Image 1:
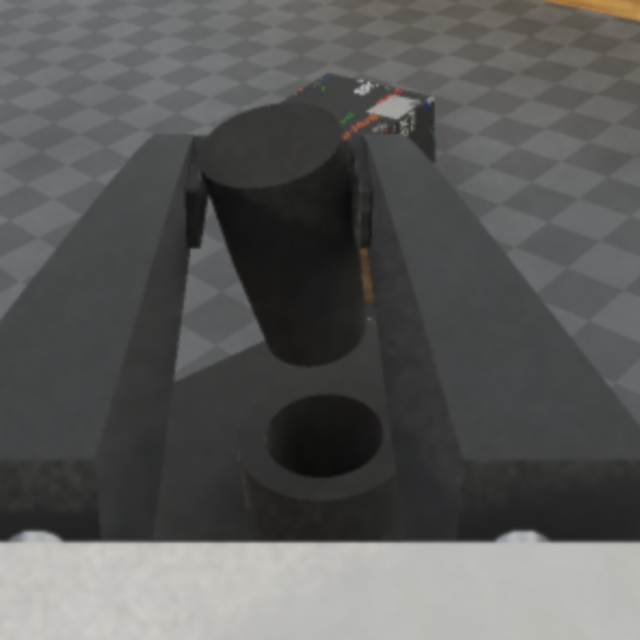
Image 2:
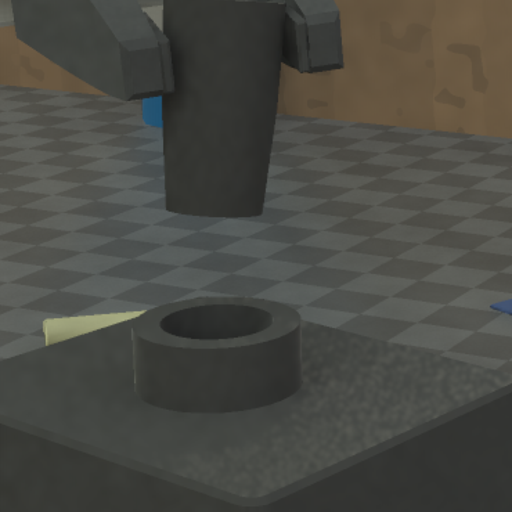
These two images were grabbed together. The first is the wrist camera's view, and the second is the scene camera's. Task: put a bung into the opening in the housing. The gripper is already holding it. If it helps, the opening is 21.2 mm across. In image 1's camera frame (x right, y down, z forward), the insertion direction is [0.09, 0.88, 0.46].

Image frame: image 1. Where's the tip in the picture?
[315, 328]

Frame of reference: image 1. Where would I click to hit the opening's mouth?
[324, 433]

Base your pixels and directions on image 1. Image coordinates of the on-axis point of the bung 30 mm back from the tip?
[281, 190]

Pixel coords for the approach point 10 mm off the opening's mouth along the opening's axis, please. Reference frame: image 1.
[320, 390]

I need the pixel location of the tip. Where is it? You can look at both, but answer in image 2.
[214, 211]

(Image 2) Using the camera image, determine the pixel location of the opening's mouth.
[217, 321]

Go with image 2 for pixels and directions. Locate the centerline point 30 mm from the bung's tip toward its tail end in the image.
[222, 48]

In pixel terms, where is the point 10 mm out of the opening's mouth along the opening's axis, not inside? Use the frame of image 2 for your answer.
[215, 270]

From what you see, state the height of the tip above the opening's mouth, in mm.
21.9 mm

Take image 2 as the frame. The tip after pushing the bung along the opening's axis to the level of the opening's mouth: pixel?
[218, 324]

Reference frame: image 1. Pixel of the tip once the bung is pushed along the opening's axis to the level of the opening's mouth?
[324, 426]

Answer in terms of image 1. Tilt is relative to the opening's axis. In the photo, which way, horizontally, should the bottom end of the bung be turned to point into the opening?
Left

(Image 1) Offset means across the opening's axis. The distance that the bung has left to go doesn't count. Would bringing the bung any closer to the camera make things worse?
No

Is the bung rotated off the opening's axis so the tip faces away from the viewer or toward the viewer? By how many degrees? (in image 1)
away, 6.4°

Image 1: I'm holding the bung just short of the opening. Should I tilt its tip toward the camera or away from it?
Toward the camera.

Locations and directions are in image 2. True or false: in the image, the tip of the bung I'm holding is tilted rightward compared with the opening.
False

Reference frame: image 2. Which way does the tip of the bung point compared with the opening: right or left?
Left
